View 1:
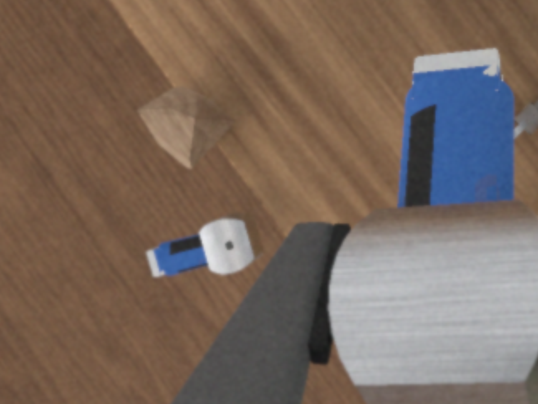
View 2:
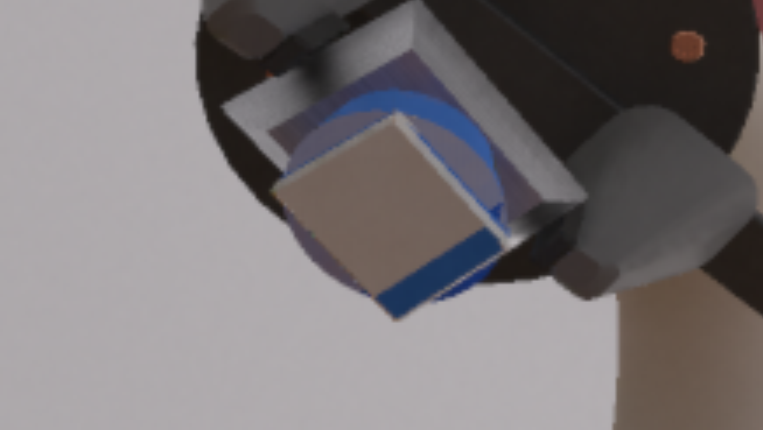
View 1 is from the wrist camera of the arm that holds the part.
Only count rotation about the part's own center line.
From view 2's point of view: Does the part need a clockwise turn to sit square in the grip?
No
